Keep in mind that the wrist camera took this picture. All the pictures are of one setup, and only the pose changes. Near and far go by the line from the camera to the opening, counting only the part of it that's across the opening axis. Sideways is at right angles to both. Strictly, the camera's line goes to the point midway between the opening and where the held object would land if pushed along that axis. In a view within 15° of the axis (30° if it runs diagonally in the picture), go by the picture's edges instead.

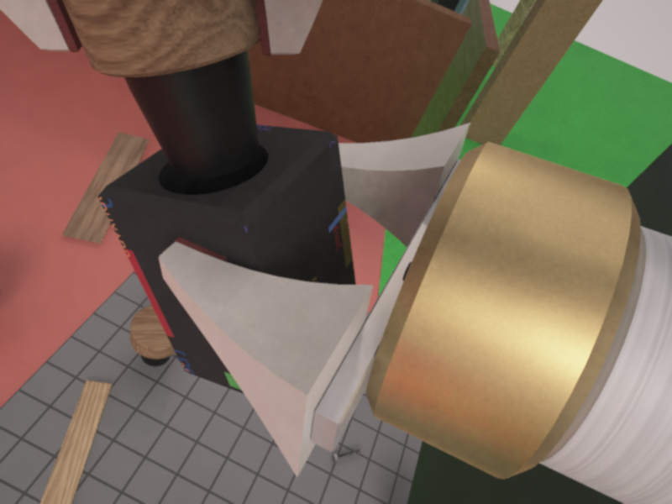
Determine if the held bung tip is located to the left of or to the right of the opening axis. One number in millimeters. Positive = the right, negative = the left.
+1.3
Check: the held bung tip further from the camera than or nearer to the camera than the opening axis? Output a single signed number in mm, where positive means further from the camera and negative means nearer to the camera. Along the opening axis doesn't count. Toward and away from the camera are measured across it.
+2.3
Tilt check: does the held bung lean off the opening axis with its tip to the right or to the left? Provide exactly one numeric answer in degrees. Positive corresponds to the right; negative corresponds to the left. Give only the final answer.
+0.6
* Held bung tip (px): (216, 156)
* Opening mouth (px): (214, 165)
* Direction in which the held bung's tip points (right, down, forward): [0.13, 0.77, 0.62]
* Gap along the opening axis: 1.3 mm

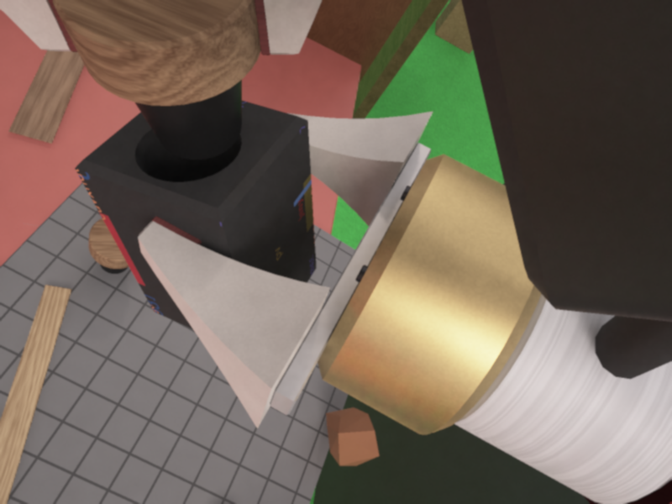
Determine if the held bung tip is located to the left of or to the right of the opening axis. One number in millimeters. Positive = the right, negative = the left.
+4.6
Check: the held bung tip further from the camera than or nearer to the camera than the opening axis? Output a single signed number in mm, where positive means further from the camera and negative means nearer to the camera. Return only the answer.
+4.5
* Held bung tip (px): (199, 126)
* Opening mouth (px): (189, 146)
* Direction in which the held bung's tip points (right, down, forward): [-0.05, 0.45, 0.89]
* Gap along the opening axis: 2.8 mm

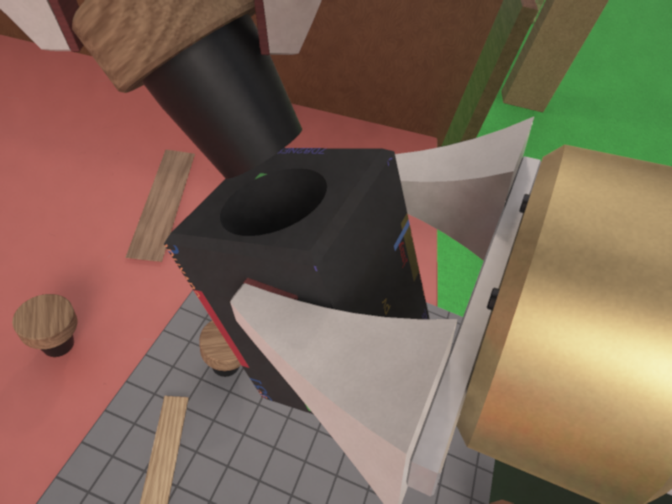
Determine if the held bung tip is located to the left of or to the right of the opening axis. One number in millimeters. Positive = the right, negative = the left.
+2.4
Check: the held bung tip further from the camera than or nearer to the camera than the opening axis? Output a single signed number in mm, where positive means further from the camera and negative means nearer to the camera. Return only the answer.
+5.4
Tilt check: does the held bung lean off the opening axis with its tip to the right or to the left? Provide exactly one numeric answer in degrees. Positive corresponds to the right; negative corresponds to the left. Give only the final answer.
+10.8
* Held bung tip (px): (263, 152)
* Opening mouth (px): (272, 199)
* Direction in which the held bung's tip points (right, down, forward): [0.49, 0.77, 0.40]
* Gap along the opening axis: 11.4 mm

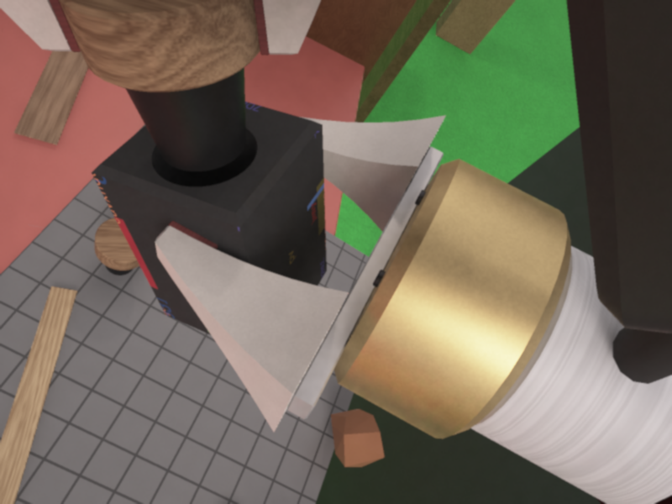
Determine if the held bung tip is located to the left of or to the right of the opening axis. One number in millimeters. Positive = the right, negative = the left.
+0.2
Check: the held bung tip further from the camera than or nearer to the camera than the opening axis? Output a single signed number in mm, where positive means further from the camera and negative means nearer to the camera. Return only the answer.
0.0
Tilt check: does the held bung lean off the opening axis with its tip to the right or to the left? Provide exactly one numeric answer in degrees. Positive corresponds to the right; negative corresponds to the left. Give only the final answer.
0.0
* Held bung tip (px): (203, 143)
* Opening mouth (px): (205, 150)
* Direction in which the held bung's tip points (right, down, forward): [0.00, 0.62, 0.78]
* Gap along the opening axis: 2.8 mm

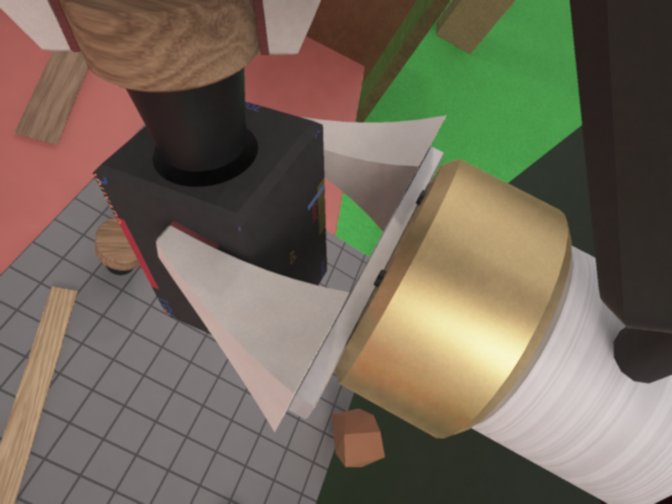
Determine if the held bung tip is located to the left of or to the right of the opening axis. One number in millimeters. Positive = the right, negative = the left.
0.0
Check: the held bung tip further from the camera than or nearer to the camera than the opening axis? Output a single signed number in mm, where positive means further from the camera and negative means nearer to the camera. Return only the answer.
0.0
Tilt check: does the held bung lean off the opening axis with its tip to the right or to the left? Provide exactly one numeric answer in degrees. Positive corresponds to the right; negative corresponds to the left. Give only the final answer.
0.0
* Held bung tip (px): (203, 143)
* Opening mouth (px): (205, 151)
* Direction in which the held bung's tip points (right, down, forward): [0.00, 0.62, 0.78]
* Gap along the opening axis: 2.9 mm

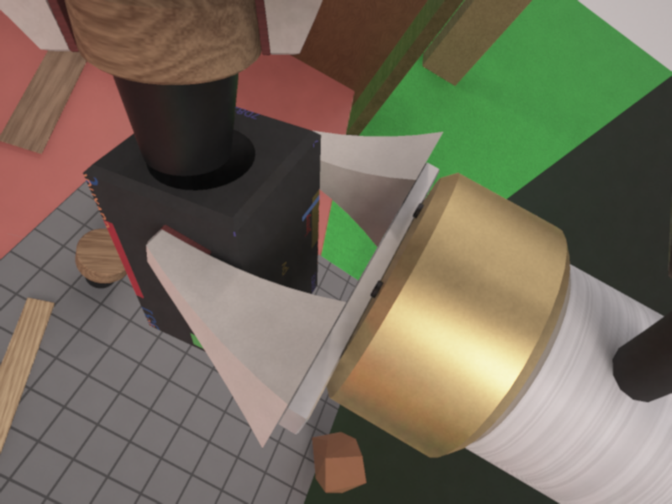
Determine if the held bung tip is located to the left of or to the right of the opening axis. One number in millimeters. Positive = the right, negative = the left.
-3.6
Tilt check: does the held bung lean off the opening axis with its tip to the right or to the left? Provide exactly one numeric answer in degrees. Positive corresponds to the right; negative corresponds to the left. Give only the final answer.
-4.4
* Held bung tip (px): (187, 150)
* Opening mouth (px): (201, 155)
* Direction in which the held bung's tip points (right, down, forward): [-0.11, 0.70, 0.70]
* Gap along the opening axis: 1.7 mm

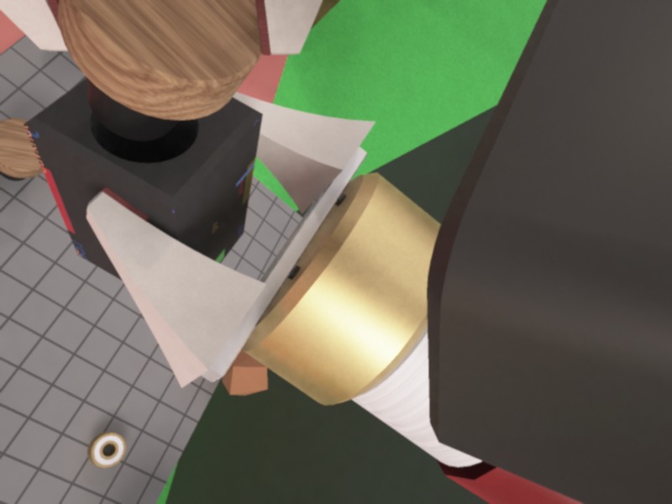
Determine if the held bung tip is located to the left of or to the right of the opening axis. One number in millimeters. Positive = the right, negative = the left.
-2.5
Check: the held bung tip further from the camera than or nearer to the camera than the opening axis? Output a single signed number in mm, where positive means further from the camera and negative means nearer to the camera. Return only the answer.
+1.8
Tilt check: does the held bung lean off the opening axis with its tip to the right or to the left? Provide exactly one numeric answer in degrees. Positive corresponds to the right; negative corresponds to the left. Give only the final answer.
-14.4
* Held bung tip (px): (134, 101)
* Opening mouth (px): (146, 123)
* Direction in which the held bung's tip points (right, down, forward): [-0.54, 0.24, 0.81]
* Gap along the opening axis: 7.1 mm

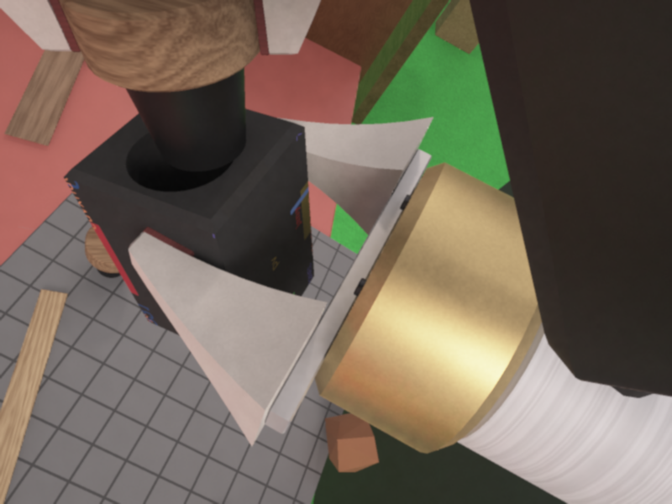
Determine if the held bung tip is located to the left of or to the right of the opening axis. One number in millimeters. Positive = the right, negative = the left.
+6.9
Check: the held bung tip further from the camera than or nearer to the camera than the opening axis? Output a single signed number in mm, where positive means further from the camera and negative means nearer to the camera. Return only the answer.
+2.6
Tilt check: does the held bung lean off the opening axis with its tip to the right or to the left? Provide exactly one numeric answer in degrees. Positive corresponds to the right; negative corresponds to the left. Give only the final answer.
0.0
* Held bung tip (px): (203, 143)
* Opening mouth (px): (181, 154)
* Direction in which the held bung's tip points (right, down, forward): [0.00, 0.62, 0.78]
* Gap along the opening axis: 0.1 mm
